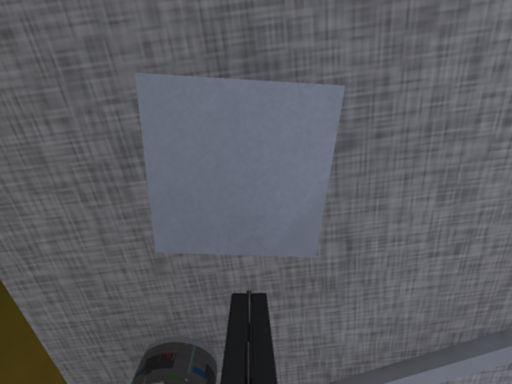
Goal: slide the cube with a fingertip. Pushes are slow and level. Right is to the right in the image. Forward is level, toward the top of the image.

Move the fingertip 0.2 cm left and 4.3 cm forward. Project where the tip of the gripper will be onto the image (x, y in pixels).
[244, 224]

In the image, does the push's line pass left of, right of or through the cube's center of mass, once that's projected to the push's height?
Through it

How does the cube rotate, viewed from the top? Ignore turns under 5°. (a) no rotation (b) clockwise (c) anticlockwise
a

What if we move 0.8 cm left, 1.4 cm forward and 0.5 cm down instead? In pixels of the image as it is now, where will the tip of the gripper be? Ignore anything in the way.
[230, 273]

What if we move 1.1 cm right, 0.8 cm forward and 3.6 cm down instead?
[267, 245]
